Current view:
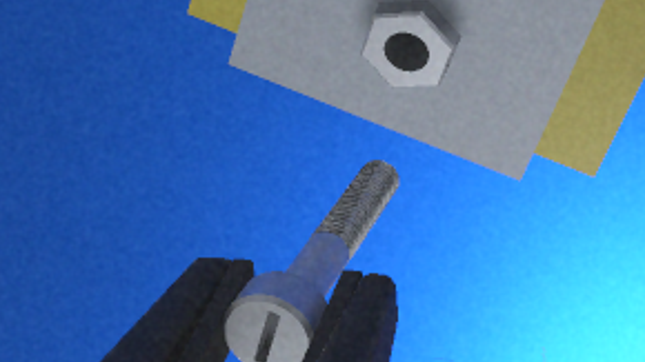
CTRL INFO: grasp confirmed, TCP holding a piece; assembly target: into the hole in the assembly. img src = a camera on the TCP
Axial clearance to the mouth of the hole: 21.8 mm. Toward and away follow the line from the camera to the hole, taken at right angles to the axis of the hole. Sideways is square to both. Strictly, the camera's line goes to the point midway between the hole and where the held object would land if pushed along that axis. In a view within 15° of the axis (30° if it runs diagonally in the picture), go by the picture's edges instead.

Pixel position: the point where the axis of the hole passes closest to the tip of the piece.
(360, 147)
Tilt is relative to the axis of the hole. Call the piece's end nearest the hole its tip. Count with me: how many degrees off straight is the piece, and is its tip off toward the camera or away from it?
6 degrees, away from the camera.
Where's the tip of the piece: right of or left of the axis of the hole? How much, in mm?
3.5 mm right
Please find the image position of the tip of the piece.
(380, 177)
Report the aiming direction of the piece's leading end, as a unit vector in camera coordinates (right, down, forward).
[0.16, -0.43, 0.89]
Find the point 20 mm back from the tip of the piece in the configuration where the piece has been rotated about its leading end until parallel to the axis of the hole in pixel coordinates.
(331, 286)
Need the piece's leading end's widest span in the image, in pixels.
41
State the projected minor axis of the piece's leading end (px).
34
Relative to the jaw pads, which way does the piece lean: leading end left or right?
Right
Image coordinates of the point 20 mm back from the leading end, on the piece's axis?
(319, 263)
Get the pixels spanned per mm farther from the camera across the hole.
6.3
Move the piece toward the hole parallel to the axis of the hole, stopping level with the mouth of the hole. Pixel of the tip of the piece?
(424, 80)
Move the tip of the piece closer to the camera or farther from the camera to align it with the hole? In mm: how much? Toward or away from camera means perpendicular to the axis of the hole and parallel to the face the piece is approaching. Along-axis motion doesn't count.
2.9 mm closer
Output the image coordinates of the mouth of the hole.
(406, 52)
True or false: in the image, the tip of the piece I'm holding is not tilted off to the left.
True
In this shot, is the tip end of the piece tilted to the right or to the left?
It's tilted to the right.
